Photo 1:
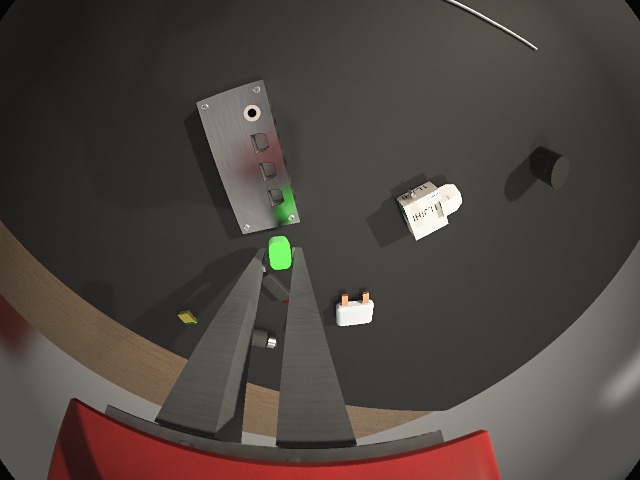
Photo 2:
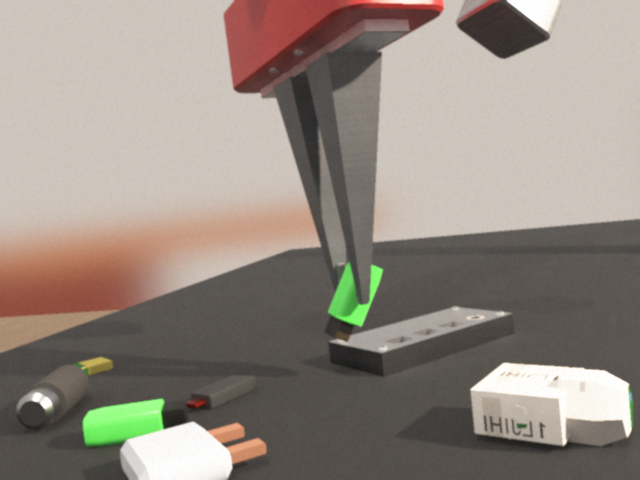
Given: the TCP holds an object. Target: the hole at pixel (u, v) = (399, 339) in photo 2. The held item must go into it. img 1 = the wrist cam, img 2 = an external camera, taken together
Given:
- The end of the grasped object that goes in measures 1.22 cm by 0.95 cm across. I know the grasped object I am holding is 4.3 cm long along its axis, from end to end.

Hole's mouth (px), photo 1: (276, 197)
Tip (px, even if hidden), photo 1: (278, 246)
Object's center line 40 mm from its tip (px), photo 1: (279, 255)
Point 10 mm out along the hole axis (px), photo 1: (274, 203)
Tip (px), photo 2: (337, 337)
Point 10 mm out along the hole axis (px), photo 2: (398, 322)
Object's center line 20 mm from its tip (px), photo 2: (351, 302)
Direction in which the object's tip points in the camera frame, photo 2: [-0.37, 0.93, 0.00]
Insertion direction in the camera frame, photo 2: [0.11, 0.99, 0.06]
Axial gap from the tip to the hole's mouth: 8 mm
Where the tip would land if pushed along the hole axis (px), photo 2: (339, 353)
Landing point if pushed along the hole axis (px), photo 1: (279, 240)
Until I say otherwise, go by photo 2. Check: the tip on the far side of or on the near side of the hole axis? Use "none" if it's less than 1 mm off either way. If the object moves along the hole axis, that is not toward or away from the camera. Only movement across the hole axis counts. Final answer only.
Near side
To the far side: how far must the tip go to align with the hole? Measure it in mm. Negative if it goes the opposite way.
+17
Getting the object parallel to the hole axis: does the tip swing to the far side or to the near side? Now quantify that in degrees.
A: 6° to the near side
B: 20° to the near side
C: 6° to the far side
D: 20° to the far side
C
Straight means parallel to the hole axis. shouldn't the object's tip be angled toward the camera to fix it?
no
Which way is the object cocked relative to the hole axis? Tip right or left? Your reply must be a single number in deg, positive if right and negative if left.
-28
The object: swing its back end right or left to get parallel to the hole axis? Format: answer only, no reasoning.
Left
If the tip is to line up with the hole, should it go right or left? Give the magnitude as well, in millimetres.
Right, 34 mm
